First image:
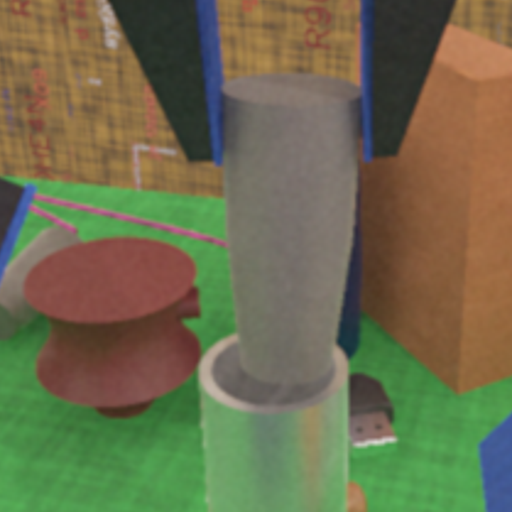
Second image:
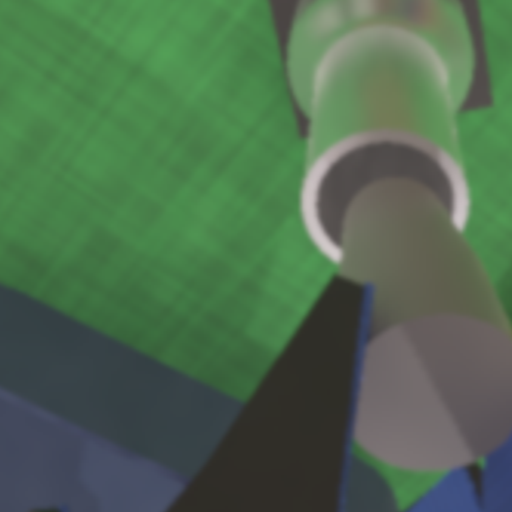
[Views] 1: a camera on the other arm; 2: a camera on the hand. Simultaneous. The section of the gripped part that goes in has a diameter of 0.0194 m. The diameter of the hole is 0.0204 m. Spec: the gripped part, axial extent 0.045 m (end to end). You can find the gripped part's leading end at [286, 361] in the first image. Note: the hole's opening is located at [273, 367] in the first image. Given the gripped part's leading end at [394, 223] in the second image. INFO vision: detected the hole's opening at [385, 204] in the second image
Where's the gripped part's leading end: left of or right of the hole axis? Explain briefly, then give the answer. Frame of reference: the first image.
Tip at [286, 361], hole at [273, 367]
Gap along the axis ≈ 2.1 mm
Pushed straight in, it lands at [286, 372]
Its miss has a component of 12.4 px right
Scale that way ≈ 6.19 px/mm
Offset = 12.4 / 6.19 = 2.0 mm
Answer: Right
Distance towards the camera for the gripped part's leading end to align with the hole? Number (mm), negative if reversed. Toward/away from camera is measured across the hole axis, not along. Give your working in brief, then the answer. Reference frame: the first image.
The first image: tip at [286, 361], hole at [273, 367]
The second image: tip at [394, 223], hole at [385, 204]
Let g be the gap along the axis, d the offset away from the first image's camera, and s the offset to the right in the first image
s ≈ 2.0 mm
In the first image it looks 0.9 mm out along the axis: 0.82 g + 0.57 d = 0.9
In the second image it looks 2.8 mm out along the axis: 0.47 g - 0.8 d + 0.37 s = 2.8
Solving: g = 2.1 mm, d = -1.4 mm
Answer: -1.4
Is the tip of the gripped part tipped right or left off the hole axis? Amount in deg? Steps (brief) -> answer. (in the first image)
Tip at [286, 361]
30 mm back along its center line: [290, 183]
If it were straight, that would be at [282, 191]
The difference has a component of 8.2 px right
At about 6.72 px/mm, that's 8.2 / 6.72 = 1.2 mm
Its back end leans asin(1.2 / 30) = 2° that way, so its tip points left
Answer: Left, 2 deg
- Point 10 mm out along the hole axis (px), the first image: [272, 314]
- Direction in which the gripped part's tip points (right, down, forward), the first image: [-0.02, 0.94, 0.33]
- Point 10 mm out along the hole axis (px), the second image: [386, 239]
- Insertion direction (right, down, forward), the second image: [-0.07, -0.49, 0.87]
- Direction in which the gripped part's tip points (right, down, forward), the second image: [-0.15, -0.42, 0.90]
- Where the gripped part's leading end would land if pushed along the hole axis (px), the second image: [394, 216]
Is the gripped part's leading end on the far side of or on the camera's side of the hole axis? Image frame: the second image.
Far side
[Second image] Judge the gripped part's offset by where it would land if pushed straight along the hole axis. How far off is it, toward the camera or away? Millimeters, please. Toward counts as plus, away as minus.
-2.1 mm
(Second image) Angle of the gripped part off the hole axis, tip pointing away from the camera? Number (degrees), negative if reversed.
4
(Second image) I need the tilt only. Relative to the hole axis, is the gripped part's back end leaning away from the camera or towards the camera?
Towards
